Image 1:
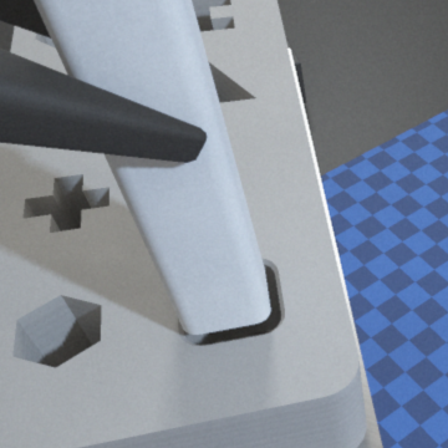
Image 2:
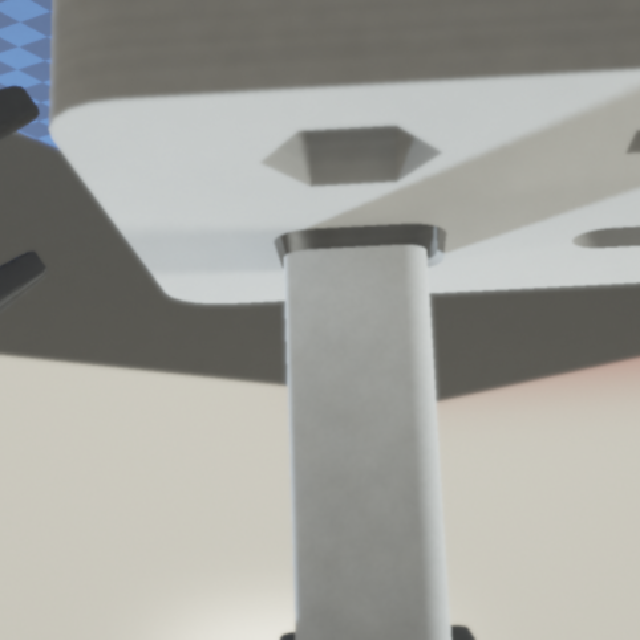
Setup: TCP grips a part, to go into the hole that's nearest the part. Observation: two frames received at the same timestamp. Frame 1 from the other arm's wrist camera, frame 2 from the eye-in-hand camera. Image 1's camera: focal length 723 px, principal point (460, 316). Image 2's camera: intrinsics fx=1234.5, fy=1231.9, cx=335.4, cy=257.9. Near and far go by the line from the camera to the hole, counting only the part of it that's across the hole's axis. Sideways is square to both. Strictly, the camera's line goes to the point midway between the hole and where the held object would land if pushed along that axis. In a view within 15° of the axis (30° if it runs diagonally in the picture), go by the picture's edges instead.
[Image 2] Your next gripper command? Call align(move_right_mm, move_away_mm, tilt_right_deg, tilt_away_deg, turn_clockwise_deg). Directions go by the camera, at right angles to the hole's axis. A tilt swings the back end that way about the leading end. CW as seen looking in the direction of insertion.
align(0.8, 0.8, 0, 1, 0)
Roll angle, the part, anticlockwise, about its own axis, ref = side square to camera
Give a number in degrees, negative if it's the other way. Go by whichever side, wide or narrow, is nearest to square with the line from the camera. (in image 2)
1
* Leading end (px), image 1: (224, 295)
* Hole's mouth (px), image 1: (230, 299)
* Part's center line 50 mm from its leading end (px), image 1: (163, 123)
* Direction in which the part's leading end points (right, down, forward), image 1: [-0.04, 0.60, 0.80]
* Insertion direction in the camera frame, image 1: [-0.05, 0.61, 0.79]
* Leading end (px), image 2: (356, 267)
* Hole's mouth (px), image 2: (361, 251)
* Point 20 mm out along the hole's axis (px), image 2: (367, 385)
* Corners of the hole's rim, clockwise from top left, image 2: (277, 232), (440, 223), (436, 267), (291, 275)
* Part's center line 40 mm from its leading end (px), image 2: (369, 549)
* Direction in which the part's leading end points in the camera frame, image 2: [-0.04, -0.96, 0.29]
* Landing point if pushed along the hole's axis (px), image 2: (355, 249)
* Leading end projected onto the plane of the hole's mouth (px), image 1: (227, 303)
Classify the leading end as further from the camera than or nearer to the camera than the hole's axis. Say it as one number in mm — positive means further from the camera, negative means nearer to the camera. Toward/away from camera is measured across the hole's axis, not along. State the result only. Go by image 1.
-0.7
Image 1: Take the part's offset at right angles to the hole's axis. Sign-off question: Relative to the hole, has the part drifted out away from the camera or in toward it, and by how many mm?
In toward the camera, 0.7 mm
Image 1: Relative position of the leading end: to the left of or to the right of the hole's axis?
Left
